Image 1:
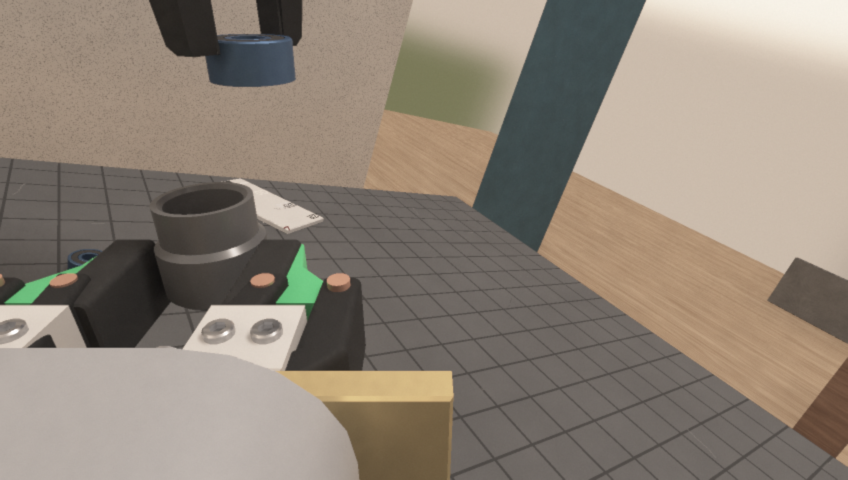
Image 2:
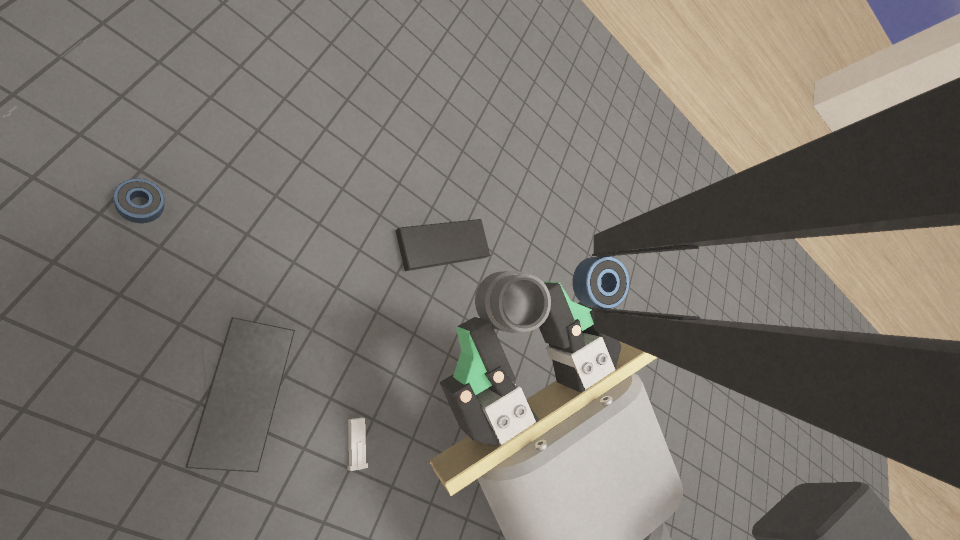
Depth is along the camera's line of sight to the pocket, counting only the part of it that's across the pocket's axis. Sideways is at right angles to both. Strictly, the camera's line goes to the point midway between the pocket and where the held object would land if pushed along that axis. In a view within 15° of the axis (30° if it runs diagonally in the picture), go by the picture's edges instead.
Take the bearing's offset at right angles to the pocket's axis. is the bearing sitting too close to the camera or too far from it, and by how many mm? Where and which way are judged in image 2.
too far from the camera, 13.0 mm
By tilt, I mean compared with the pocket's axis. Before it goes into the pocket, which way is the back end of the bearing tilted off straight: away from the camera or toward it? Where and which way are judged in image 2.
The back end is tilted 2° away from the camera.
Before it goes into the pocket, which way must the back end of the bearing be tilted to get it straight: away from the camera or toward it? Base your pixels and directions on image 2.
The back end must be tilted 2° toward the camera.
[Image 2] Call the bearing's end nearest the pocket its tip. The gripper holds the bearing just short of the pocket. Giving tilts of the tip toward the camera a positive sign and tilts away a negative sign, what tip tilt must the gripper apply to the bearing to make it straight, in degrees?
-2°
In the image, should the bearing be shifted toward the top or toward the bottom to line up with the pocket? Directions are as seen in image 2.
Toward the bottom
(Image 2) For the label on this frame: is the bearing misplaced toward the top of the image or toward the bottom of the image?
Top
